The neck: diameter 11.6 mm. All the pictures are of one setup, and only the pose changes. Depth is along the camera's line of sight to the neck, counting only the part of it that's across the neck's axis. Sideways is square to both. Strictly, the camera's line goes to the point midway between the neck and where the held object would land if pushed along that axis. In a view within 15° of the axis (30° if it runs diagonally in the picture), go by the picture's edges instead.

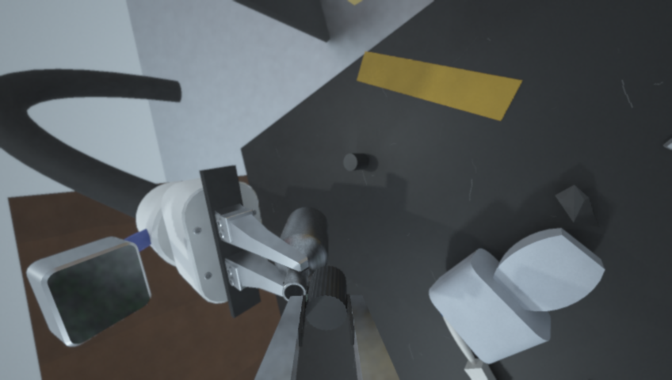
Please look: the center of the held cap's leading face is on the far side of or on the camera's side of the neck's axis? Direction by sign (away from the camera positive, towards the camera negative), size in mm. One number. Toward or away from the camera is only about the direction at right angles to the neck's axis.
-11.6
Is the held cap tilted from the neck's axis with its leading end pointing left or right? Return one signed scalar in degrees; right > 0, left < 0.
+3
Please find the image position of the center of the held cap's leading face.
[328, 281]

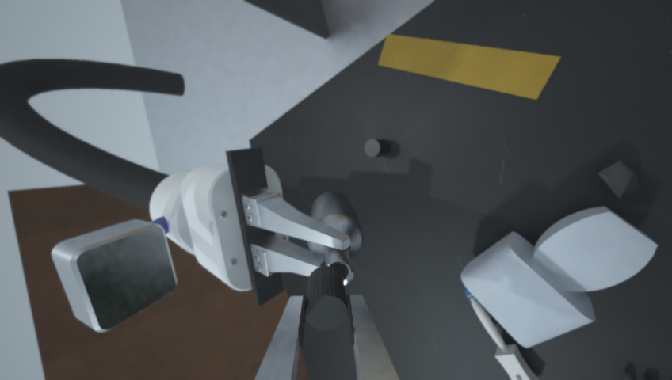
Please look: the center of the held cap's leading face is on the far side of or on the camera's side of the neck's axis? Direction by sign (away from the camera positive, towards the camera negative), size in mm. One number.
+3.2
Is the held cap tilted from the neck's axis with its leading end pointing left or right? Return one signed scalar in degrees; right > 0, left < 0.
0
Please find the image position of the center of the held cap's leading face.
[326, 281]

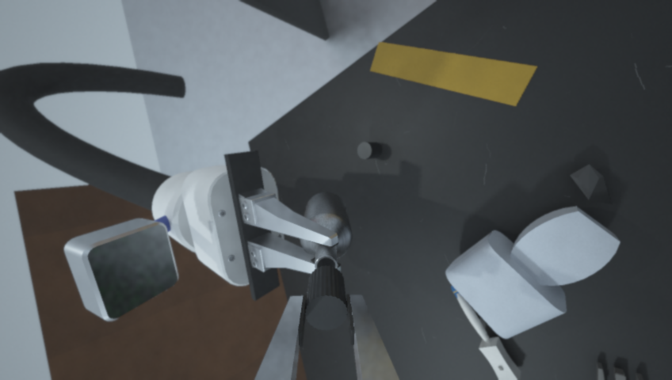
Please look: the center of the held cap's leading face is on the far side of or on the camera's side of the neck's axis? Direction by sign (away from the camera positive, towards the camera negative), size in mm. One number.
0.0
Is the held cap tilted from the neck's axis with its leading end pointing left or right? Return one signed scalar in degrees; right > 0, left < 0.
0
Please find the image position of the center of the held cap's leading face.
[326, 281]

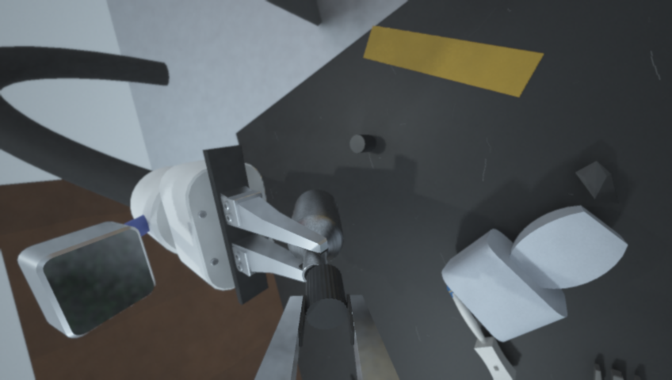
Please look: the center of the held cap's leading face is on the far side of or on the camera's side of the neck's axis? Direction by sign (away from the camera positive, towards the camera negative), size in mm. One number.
+0.5
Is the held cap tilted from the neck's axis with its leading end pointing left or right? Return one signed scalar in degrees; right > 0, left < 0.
-3
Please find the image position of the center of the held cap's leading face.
[324, 278]

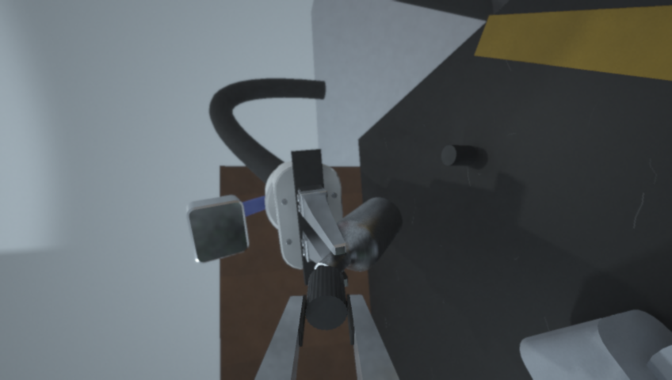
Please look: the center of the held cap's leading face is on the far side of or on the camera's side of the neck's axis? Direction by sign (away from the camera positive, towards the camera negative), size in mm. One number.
-3.8
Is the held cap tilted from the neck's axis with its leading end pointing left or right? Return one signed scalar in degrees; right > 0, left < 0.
-25
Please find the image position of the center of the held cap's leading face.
[326, 281]

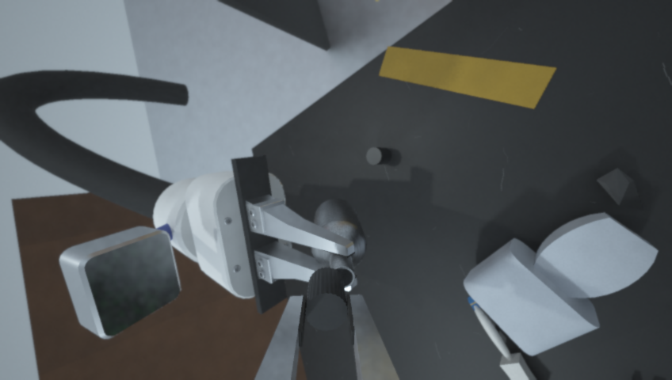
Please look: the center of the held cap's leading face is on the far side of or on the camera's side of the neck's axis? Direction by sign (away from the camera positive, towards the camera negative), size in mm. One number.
+1.1
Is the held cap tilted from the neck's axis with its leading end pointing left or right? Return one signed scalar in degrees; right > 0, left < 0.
0
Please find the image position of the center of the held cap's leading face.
[326, 283]

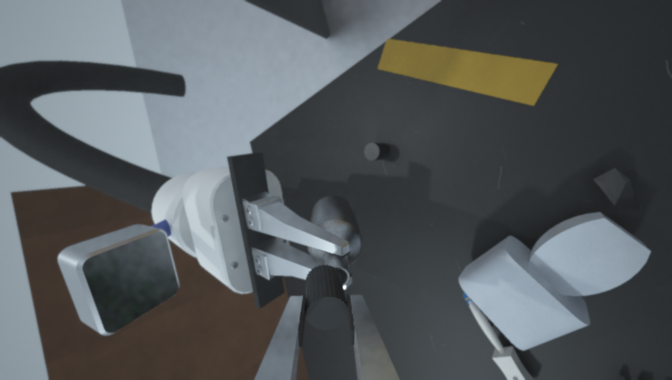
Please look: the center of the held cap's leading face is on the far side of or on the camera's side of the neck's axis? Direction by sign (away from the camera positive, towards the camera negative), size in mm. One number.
-1.5
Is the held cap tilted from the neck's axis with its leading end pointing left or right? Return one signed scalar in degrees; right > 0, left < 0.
-5
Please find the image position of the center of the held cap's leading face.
[323, 279]
